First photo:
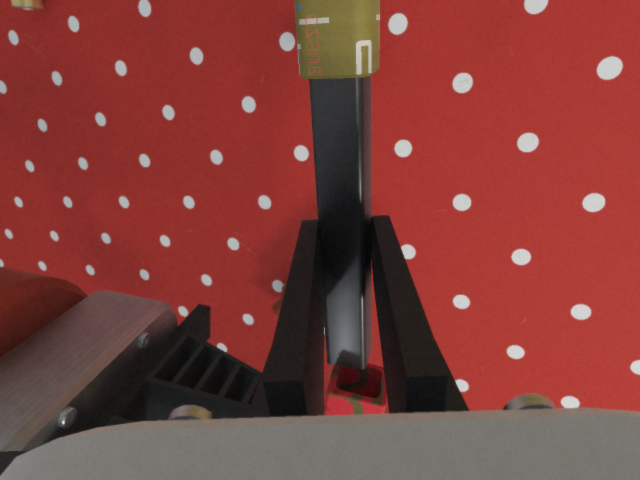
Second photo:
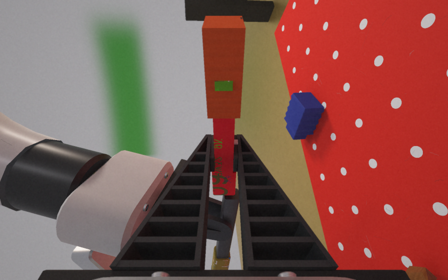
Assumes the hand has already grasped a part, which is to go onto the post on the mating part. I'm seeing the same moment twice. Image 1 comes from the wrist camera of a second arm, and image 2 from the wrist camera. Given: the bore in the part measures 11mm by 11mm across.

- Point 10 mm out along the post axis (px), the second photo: [233, 182]
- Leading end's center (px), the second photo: [224, 186]
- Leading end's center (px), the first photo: [359, 379]
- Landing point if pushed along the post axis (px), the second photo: [223, 189]
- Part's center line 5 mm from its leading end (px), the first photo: [356, 394]
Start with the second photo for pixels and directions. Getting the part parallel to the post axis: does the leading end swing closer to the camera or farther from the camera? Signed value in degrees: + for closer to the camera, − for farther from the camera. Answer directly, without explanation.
10
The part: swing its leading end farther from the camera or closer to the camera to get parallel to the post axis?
Closer
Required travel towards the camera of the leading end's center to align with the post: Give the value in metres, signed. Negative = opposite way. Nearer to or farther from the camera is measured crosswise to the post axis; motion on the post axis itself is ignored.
0.0024
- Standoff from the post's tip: 0.0032 m
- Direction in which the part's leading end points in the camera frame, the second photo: [0.00, 0.76, 0.65]
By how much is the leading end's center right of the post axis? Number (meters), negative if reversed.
-0.0057
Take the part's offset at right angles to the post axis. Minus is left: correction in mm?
5.7 mm
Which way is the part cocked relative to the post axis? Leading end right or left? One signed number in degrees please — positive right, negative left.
4
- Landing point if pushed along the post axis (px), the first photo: [359, 369]
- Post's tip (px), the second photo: [231, 193]
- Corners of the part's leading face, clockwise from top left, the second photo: [213, 177], [234, 177], [235, 195], [212, 195]
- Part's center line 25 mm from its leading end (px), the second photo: [224, 160]
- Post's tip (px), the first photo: [349, 353]
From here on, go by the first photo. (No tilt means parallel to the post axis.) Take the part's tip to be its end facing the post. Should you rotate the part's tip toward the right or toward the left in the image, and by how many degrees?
Toward the left, 11°
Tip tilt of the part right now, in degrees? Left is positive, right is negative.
-11°
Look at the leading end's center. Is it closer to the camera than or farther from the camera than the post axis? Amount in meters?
0.0058 m closer
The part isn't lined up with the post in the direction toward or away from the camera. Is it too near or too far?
Too near
